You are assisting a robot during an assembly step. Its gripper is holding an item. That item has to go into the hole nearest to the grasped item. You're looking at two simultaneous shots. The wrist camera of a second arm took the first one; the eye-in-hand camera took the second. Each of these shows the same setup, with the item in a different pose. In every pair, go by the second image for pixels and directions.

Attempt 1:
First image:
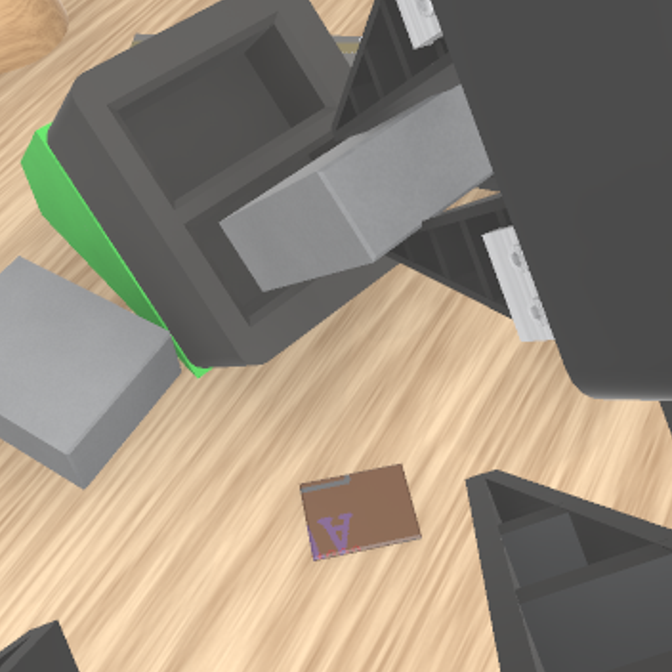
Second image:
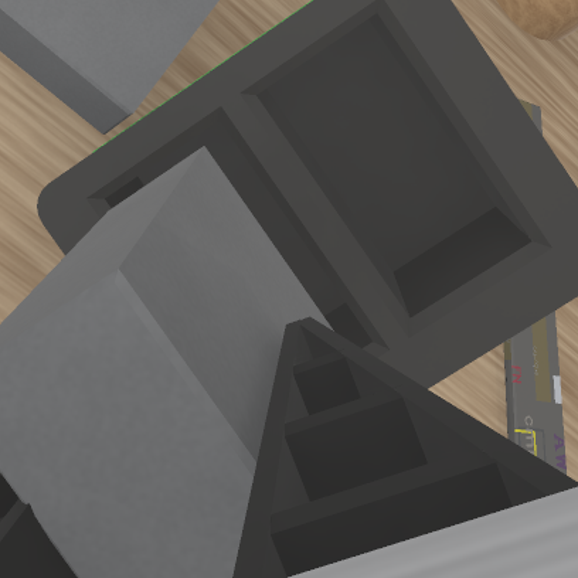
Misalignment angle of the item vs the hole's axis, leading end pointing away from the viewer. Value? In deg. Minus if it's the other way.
0

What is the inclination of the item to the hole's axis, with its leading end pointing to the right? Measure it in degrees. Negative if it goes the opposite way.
0

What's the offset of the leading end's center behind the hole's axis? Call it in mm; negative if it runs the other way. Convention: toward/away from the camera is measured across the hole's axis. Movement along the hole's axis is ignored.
-2.5
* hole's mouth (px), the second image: (237, 273)
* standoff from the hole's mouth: 11.7 mm

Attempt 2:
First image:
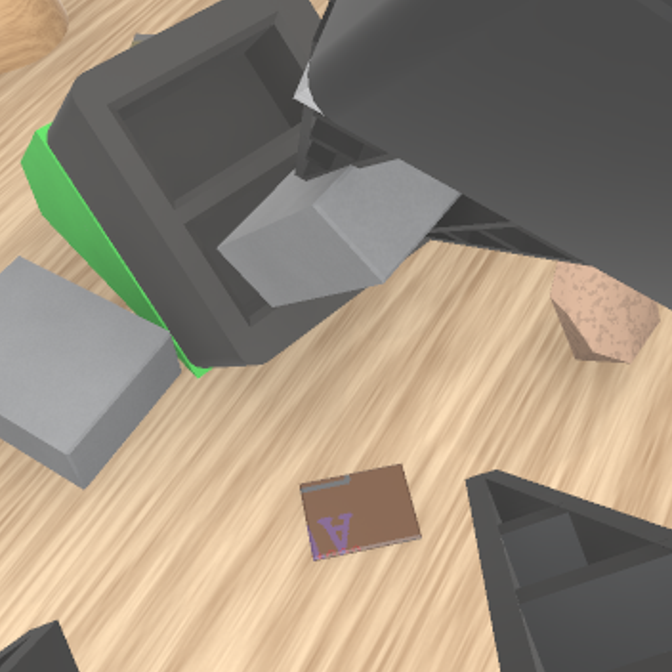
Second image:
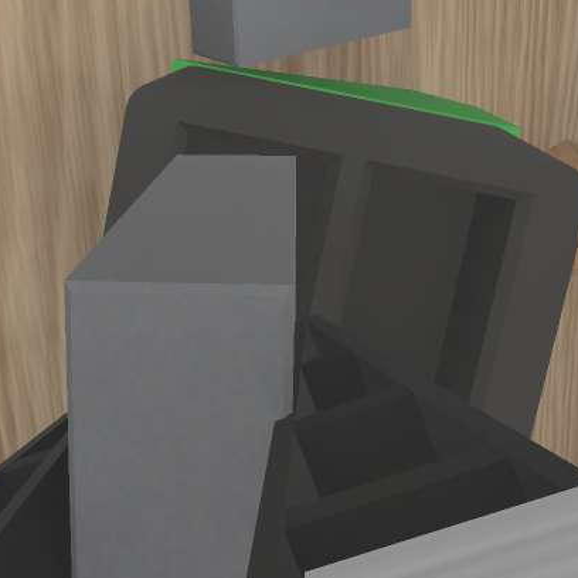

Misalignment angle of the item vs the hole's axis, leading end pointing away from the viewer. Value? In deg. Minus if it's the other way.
0

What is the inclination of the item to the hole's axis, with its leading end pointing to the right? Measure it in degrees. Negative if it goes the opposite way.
0

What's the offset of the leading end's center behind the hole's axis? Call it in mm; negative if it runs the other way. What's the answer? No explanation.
-4.3
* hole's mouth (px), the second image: (231, 281)
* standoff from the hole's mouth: 11.5 mm

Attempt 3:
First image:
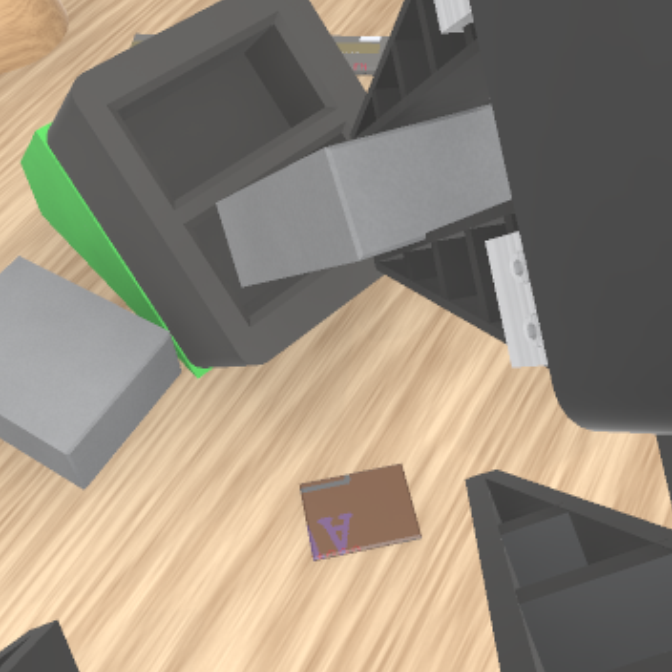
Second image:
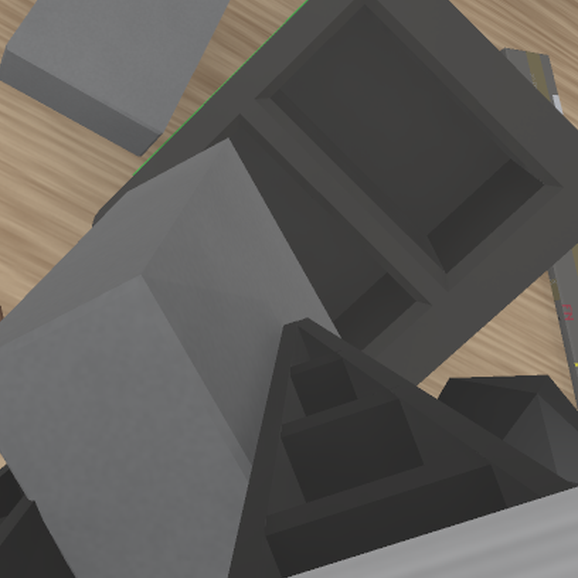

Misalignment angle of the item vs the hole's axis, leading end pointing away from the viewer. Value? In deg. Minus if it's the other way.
-1

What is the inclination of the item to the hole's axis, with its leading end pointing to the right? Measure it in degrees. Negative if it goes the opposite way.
+1

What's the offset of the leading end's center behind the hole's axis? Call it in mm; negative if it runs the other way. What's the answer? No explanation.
-5.0
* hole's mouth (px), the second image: (282, 261)
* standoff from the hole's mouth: 24.4 mm
